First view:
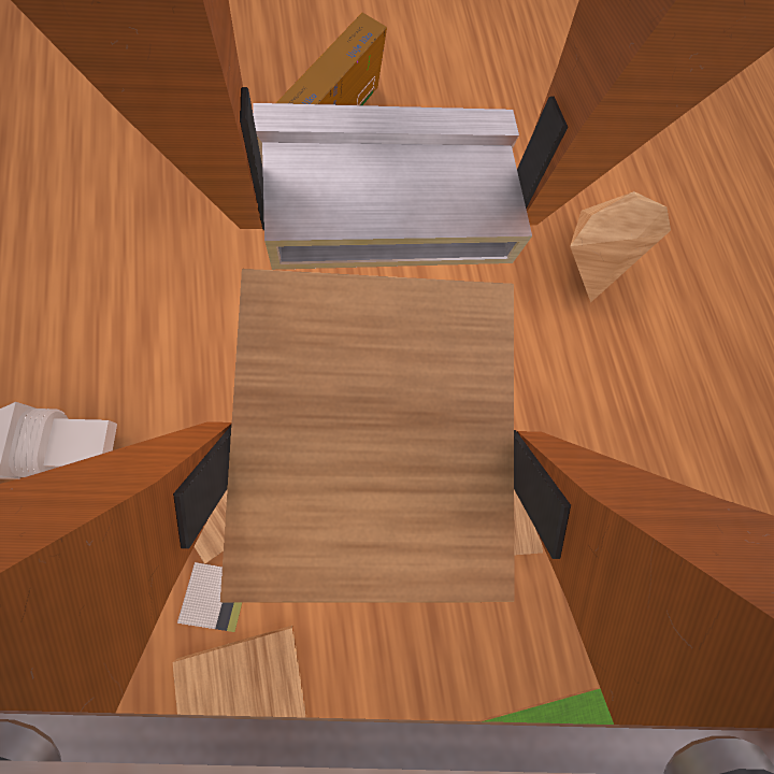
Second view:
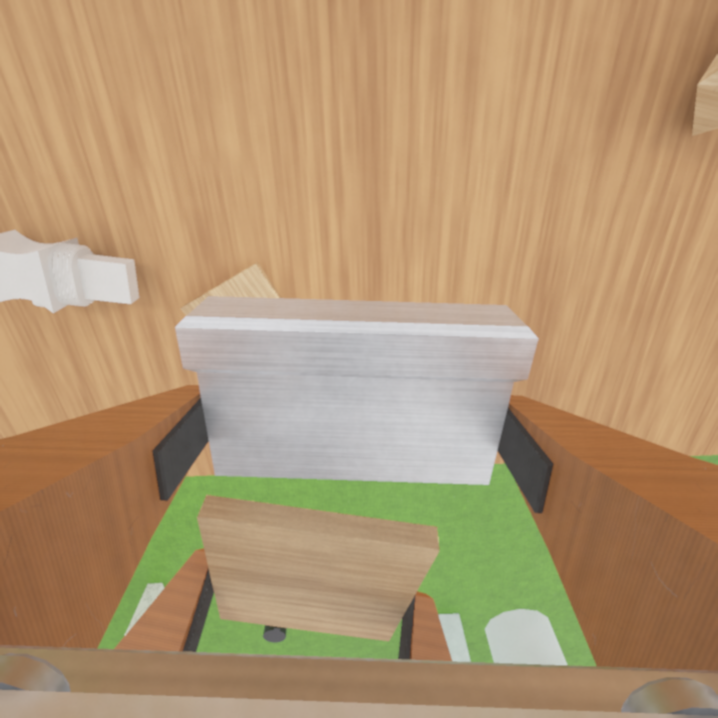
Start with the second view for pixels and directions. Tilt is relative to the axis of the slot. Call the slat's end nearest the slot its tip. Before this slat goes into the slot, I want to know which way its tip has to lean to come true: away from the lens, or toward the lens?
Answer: Away from the lens
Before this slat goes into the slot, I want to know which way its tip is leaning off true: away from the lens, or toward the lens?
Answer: Toward the lens
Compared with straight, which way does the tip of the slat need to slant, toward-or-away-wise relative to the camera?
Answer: Away from the camera
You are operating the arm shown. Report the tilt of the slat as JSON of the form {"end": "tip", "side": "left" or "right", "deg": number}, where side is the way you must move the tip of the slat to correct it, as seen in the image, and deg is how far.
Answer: {"end": "tip", "side": "left", "deg": 5}
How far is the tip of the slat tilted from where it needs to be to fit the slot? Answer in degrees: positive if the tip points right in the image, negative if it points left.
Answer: +5°
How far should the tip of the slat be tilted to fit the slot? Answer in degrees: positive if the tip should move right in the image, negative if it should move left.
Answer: -5°
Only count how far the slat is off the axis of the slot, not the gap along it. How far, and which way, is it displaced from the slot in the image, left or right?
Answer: 6.6 mm left
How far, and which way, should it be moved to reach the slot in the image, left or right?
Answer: 6.6 mm right
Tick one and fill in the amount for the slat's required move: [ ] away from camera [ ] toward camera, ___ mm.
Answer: Away from camera, 6.5 mm
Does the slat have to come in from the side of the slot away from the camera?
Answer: No
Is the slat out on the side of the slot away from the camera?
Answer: No
